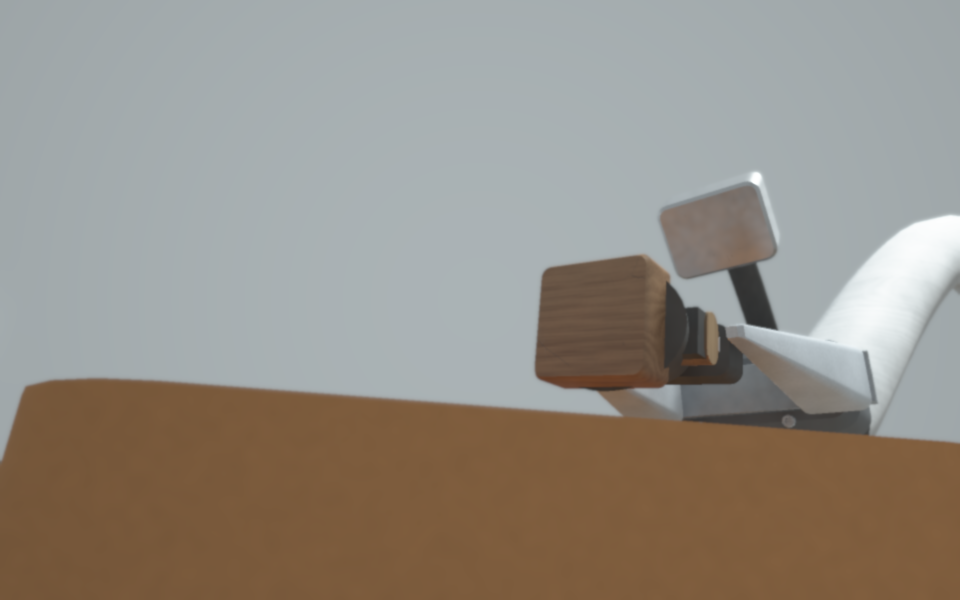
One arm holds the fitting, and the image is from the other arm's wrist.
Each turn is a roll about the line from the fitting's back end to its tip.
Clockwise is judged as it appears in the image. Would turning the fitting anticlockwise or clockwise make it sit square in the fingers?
anticlockwise
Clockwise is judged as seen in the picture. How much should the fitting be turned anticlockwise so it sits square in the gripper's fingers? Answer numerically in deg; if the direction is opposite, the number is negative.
6
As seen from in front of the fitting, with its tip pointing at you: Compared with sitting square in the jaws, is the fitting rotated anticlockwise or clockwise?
clockwise
